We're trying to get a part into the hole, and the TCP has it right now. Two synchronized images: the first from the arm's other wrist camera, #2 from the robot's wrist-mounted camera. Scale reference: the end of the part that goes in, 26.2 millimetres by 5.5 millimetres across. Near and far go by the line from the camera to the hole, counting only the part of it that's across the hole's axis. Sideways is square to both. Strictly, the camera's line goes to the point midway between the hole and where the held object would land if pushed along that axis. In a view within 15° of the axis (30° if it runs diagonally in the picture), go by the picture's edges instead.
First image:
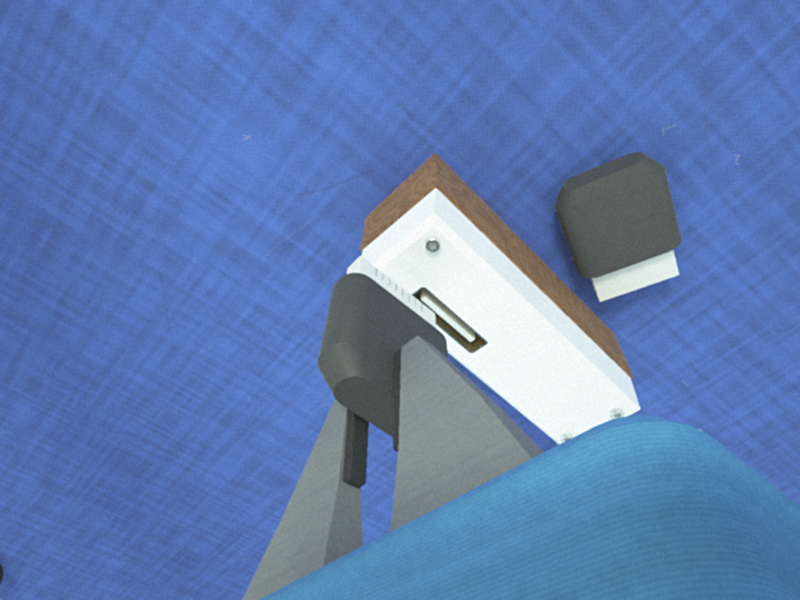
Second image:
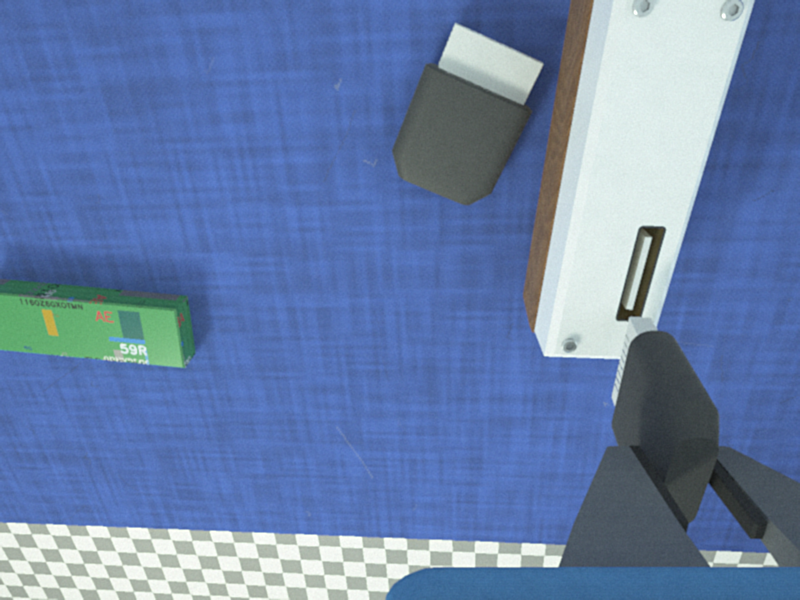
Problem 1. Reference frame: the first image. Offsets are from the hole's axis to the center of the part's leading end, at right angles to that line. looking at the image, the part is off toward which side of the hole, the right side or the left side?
the left side
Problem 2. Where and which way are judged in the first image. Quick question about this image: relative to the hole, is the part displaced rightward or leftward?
It's displaced leftward.
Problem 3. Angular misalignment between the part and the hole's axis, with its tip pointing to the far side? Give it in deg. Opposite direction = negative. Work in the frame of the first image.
4.3
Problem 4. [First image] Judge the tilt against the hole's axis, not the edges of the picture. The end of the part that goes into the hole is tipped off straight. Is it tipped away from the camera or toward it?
away
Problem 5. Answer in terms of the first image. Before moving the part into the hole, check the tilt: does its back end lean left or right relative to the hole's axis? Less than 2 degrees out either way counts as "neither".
Right
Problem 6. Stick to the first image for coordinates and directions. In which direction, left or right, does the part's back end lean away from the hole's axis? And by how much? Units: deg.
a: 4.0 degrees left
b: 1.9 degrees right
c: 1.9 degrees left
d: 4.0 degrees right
d
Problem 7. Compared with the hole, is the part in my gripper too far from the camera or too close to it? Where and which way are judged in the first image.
It's too close to the camera.
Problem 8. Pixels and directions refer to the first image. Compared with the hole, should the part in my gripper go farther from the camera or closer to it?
It should go farther from the camera.
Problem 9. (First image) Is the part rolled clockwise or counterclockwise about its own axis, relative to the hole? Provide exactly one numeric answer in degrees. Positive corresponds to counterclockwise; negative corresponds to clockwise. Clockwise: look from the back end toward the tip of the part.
2.3
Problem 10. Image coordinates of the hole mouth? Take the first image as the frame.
(448, 321)
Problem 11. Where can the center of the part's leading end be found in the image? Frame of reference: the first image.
(392, 291)
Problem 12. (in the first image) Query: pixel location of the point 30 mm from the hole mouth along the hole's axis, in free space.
(446, 400)
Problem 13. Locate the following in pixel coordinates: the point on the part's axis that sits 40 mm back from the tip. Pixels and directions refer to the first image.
(387, 398)
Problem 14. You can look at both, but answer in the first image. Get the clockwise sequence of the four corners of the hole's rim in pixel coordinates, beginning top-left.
(408, 299), (423, 287), (486, 342), (471, 352)
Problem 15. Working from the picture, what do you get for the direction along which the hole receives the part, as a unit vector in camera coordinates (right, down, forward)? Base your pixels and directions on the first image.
[0.09, -0.61, 0.79]
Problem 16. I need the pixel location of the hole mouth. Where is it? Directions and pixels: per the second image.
(639, 275)
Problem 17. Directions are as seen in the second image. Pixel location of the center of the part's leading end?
(630, 359)
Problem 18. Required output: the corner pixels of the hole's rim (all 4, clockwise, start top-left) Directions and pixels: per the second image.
(640, 227), (664, 228), (638, 320), (617, 319)
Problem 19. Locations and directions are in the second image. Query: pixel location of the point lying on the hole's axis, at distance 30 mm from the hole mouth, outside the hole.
(690, 337)
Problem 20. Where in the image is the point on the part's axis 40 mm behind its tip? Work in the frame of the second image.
(678, 468)
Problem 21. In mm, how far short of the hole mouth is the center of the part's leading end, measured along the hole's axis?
7.2 mm
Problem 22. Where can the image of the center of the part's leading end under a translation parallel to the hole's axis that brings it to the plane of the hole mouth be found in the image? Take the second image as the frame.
(621, 344)
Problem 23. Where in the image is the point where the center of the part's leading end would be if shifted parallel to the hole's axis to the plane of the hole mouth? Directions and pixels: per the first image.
(395, 275)
